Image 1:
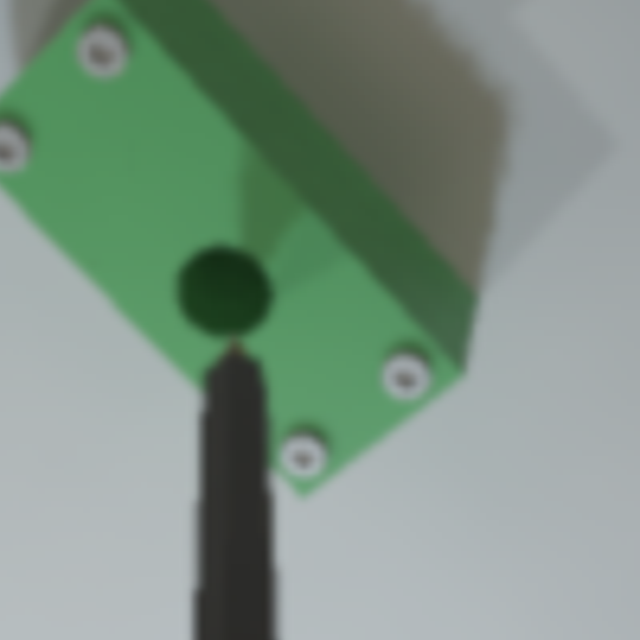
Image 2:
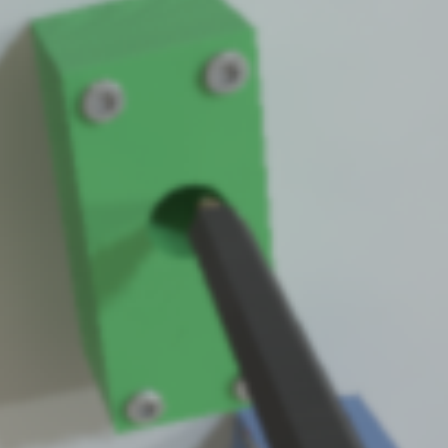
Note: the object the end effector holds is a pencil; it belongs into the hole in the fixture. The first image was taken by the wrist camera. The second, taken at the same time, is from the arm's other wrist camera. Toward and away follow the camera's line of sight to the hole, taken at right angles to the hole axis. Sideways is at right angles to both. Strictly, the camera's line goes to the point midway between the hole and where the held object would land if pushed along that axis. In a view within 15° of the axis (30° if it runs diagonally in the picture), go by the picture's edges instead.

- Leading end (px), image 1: (235, 340)
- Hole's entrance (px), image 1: (223, 292)
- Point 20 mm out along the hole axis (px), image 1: (194, 348)
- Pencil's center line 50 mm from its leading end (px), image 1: (235, 512)
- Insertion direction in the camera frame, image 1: [0.21, -0.50, 0.84]
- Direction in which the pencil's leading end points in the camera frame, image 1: [0.03, -0.51, 0.86]
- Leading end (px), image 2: (204, 201)
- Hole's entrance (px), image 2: (189, 221)
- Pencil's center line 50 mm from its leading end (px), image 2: (261, 327)
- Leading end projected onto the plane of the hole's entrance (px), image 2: (197, 190)
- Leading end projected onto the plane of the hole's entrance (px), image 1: (241, 328)
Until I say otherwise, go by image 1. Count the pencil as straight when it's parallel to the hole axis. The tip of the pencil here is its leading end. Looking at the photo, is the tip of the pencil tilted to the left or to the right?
To the left.
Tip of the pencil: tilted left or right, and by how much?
Left by 10°
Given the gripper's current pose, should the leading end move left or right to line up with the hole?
Left
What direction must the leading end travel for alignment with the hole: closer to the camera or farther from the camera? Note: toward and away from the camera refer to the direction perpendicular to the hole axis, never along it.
Closer
